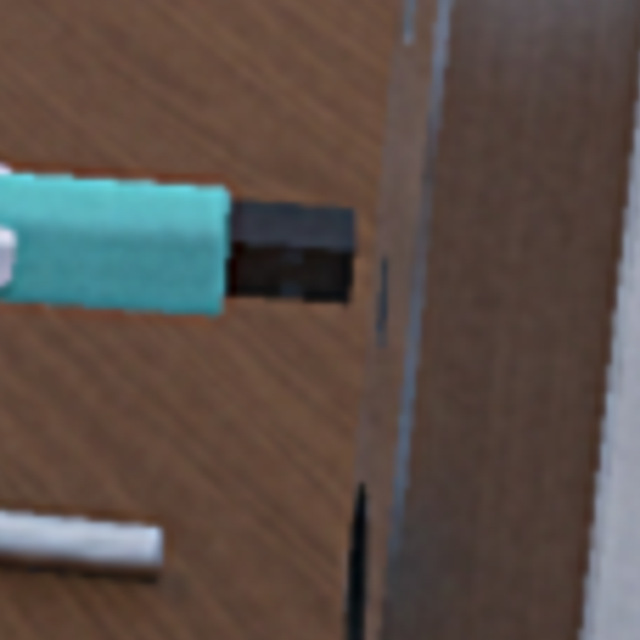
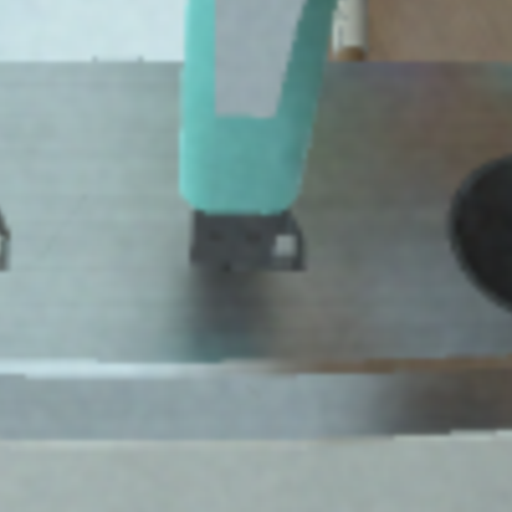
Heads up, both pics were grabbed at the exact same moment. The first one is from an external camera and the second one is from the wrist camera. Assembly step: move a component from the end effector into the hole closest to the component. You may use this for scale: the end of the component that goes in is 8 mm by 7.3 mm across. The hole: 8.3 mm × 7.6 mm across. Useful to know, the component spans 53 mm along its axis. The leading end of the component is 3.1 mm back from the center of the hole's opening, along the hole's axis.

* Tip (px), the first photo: x=352, y=261
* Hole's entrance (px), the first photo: x=383, y=302
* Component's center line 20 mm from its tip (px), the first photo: x=140, y=246
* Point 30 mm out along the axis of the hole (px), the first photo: x=64, y=284
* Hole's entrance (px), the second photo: x=263, y=239
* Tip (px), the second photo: x=230, y=232
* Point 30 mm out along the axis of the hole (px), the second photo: x=291, y=45
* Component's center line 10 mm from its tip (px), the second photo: x=237, y=179
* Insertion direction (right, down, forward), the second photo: [0.00, 0.62, 0.78]
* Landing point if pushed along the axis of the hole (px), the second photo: x=229, y=248
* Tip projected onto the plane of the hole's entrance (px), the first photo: x=385, y=263
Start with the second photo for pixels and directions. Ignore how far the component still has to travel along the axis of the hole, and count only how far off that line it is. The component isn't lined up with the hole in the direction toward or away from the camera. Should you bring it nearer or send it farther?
Farther
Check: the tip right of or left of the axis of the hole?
Left
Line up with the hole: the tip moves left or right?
Right
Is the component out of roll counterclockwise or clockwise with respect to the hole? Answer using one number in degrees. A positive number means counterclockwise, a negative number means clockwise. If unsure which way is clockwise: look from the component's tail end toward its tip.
-2
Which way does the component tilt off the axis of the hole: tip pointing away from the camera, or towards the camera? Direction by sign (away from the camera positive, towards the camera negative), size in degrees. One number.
3
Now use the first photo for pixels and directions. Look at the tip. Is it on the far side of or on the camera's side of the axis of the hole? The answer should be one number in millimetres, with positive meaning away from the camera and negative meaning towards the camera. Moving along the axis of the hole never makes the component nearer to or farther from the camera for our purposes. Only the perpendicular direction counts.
0
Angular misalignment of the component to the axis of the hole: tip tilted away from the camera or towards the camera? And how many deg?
3° towards
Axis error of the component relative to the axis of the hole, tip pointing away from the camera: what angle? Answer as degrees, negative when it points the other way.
-3
